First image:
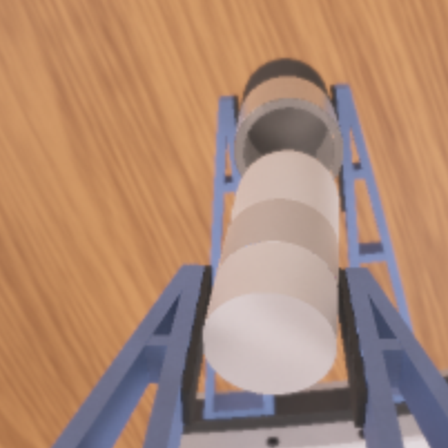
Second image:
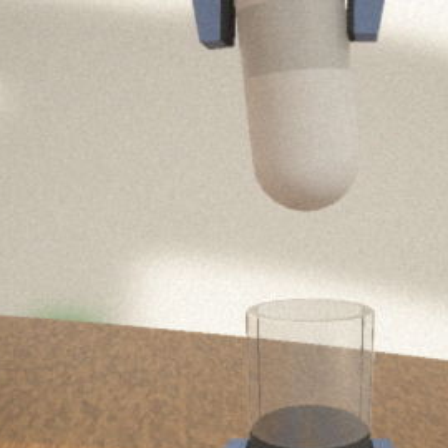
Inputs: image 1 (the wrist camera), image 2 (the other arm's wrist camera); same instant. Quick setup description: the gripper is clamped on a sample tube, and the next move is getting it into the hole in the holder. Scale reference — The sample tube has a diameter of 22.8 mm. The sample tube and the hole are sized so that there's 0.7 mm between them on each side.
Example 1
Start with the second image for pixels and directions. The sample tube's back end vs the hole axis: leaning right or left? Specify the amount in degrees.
Left, 5°

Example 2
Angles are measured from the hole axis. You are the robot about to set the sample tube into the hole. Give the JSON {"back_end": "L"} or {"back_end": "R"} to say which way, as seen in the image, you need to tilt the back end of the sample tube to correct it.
{"back_end": "R"}

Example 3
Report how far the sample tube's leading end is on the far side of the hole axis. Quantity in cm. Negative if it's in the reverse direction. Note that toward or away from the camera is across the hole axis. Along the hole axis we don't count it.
0.1

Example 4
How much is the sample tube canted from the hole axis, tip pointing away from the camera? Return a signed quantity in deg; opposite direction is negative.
8
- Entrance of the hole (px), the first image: x=288, y=151
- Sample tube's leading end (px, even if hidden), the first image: x=290, y=177
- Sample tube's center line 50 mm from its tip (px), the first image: x=273, y=311
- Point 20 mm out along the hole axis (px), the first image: x=290, y=176
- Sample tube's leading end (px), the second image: x=310, y=209
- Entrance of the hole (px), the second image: x=310, y=308
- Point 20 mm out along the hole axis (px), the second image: x=310, y=219
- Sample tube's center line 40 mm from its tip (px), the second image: x=292, y=29
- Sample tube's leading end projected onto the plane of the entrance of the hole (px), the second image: x=310, y=308
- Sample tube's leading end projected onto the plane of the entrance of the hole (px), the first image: x=288, y=149
